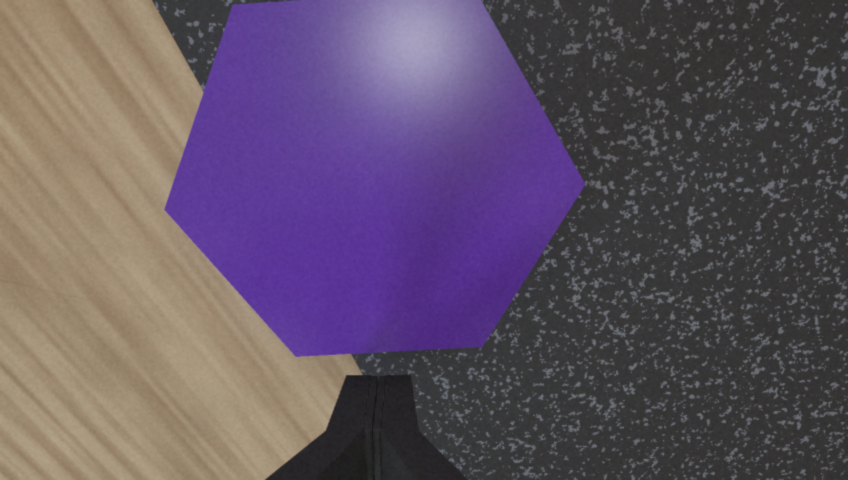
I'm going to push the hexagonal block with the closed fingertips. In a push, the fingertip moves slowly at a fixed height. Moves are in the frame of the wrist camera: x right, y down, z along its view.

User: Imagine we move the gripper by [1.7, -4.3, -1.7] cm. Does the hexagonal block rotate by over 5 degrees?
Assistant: Yes.

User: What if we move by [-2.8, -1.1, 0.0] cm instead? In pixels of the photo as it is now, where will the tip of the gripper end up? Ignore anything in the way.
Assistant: [268, 361]
